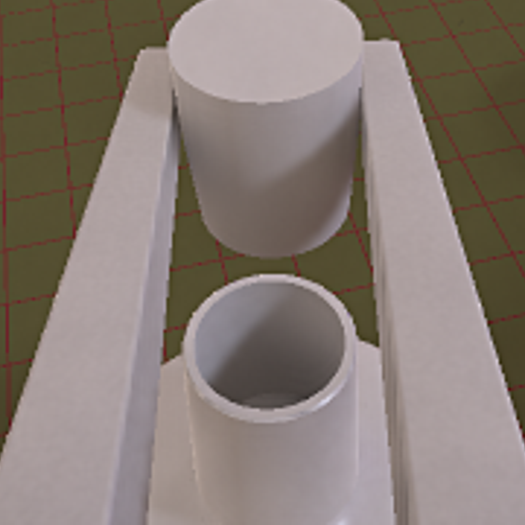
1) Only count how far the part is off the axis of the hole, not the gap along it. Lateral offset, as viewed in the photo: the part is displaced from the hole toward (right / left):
Right

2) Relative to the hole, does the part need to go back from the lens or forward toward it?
Back from the lens, 6 mm.

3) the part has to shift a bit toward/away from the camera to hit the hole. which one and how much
away, 6 mm

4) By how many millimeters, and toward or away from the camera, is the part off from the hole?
6 mm toward the camera.
